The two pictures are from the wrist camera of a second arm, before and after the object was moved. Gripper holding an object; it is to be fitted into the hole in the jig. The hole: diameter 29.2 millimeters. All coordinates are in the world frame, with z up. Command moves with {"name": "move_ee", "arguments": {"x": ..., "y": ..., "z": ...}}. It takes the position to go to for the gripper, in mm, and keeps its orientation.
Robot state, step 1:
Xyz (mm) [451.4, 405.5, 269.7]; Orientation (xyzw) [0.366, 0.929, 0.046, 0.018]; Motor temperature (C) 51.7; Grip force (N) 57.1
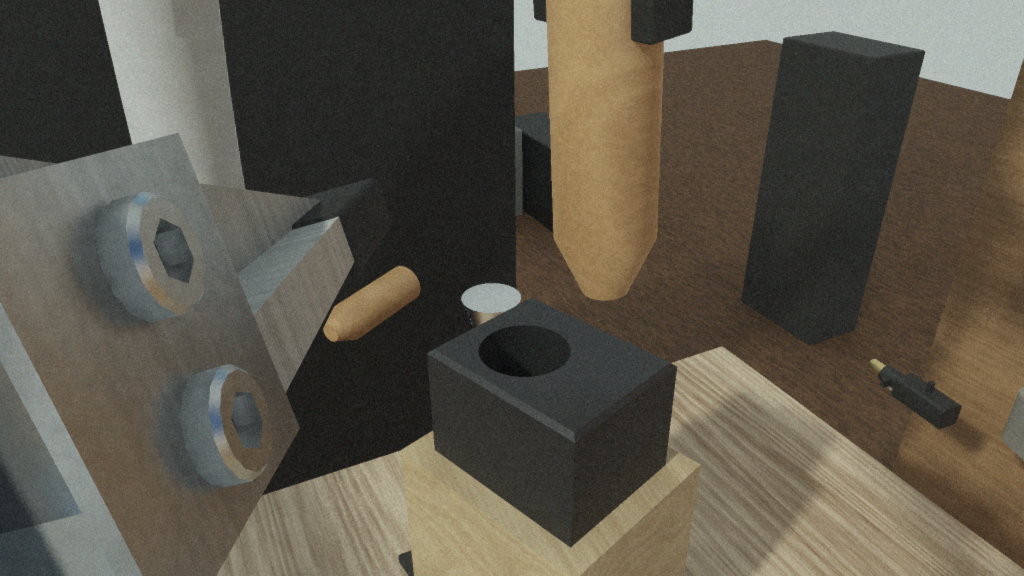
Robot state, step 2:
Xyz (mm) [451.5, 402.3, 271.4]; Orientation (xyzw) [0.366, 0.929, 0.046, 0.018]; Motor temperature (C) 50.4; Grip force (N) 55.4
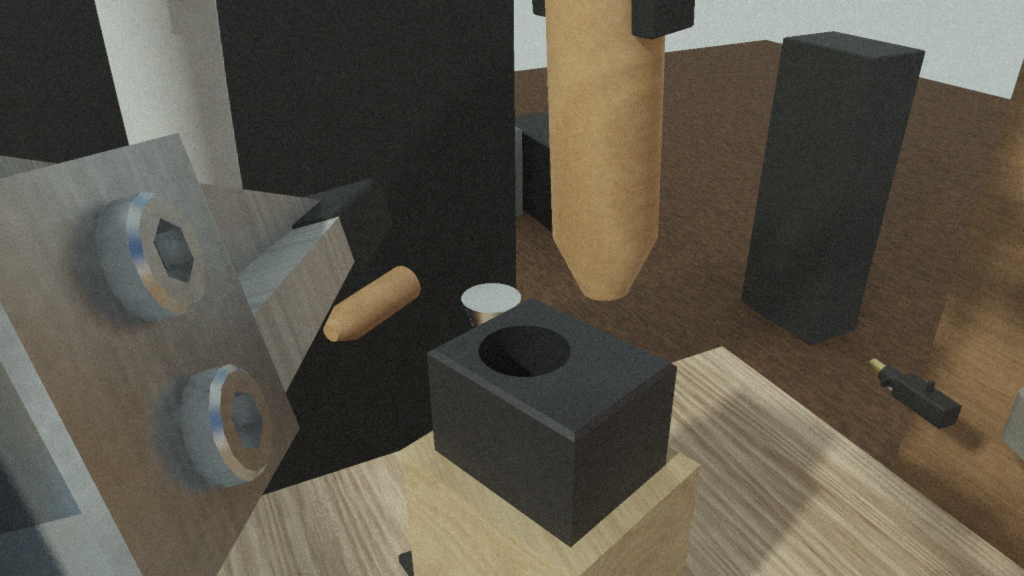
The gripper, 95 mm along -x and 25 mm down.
{"name": "move_ee", "arguments": {"x": 356.5, "y": 402.3, "z": 246.4}}

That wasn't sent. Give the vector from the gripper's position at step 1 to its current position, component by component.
[0.1, -3.2, 1.7]
